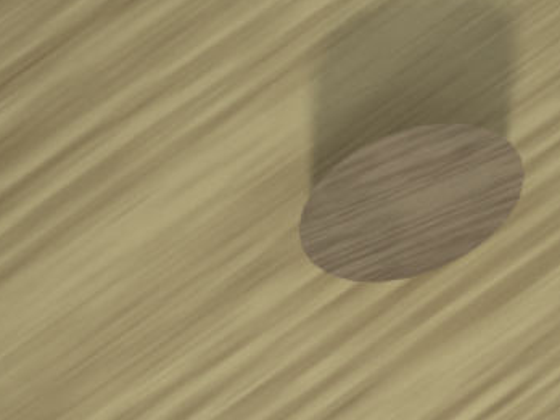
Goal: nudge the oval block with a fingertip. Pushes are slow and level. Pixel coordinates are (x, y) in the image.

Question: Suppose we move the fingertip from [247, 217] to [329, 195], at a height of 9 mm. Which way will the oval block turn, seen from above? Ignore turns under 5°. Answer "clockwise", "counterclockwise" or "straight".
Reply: straight
